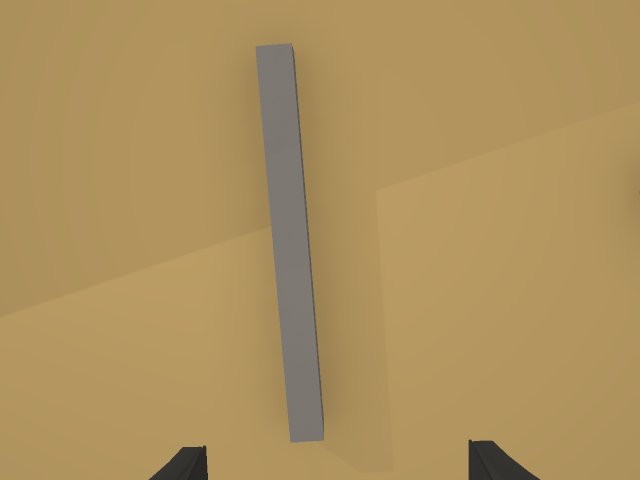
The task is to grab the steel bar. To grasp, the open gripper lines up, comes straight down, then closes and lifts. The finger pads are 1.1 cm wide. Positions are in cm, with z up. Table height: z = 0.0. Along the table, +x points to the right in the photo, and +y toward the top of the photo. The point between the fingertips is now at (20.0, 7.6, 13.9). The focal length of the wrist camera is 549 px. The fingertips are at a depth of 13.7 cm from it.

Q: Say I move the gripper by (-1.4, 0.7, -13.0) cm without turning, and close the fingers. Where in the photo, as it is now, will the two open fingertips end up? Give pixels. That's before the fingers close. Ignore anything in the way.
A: (236, 310) and (370, 306)

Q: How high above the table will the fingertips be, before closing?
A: 0.9 cm

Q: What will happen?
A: It's held firmly, and lifts cleanly.

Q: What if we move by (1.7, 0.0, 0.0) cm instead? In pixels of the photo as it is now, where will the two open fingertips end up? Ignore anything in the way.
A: (275, 464) and (537, 459)

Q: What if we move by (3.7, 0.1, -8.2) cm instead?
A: (344, 355) and (508, 351)

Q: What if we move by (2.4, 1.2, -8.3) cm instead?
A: (313, 328) and (478, 324)

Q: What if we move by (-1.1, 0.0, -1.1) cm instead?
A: (175, 444) and (417, 439)

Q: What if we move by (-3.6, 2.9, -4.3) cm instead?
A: (124, 309) and (324, 304)

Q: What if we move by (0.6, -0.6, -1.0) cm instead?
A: (239, 468) and (481, 463)
